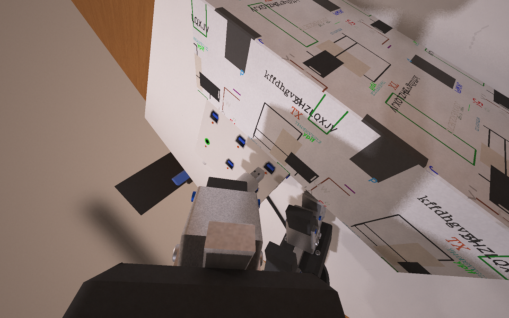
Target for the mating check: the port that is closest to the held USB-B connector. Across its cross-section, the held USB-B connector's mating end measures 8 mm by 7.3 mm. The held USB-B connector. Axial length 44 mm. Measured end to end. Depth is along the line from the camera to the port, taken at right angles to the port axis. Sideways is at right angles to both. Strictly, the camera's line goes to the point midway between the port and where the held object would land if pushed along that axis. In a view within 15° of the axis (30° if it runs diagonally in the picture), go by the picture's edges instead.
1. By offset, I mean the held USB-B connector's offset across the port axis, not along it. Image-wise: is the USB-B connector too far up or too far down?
Too far up
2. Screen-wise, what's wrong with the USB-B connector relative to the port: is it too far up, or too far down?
It's too far up on the screen.
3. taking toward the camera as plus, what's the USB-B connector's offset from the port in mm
-2.7 mm
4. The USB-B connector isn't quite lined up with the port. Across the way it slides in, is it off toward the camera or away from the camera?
away
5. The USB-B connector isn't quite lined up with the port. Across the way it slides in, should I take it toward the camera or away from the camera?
toward
